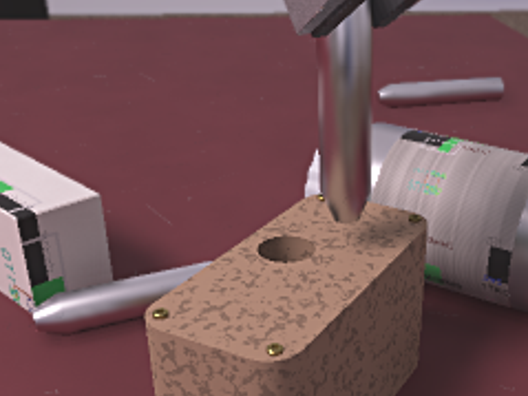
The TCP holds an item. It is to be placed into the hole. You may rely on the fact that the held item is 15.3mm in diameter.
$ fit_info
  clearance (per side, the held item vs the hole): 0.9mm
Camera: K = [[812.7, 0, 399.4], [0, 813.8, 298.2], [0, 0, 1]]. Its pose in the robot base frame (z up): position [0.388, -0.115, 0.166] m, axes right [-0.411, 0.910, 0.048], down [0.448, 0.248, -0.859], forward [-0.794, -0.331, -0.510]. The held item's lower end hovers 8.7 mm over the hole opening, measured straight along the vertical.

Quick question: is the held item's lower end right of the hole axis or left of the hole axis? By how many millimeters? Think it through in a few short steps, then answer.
Lower end at (346, 219), hole at (286, 248)
Gap along the axis ≈ 8.7 mm
Pushed straight in, it lands at (346, 246)
Its miss has a component of 59.5 px right
Scale that way ≈ 3.37 px/mm
Offset = 59.5 / 3.37 = 17.7 mm
Final answer: 17.7 mm right

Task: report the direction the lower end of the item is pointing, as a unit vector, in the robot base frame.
[0.12, 0.09, -0.99]

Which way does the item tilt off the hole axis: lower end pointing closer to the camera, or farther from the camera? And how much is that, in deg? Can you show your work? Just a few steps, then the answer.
If it were straight, the item would be seen about 65° from end-on
It's seen about 73° from end-on
Its back end leans 73 - 65 = 8° farther from the camera, so its lower end points closer to the camera
Final answer: 8° closer

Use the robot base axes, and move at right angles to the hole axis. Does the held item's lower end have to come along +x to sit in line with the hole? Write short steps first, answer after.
Move right ≈ -17.6 mm, along [-0.49, 0.87, 0.00]
Move farther from the camera ≈ -1.9 mm, along [-0.87, -0.49, 0.00]
x: -17.6 × -0.49 + -1.9 × -0.87 = 10.3 mm
Final answer: Yes

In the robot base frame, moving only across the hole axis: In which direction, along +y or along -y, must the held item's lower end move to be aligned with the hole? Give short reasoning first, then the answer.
Move right ≈ -17.6 mm, along [-0.49, 0.87, 0.00]
Move farther from the camera ≈ -1.9 mm, along [-0.87, -0.49, 0.00]
y: -17.6 × 0.87 + -1.9 × -0.49 = -14.4 mm
Final answer: -y

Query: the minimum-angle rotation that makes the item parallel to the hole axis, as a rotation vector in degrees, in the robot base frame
[-5, 7, 0]

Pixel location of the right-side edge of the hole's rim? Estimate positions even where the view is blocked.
(315, 248)

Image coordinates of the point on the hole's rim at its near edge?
(285, 262)

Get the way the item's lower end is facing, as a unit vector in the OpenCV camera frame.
[-0.01, 0.92, 0.38]

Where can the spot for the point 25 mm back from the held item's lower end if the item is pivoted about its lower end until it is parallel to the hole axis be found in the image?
(347, 138)
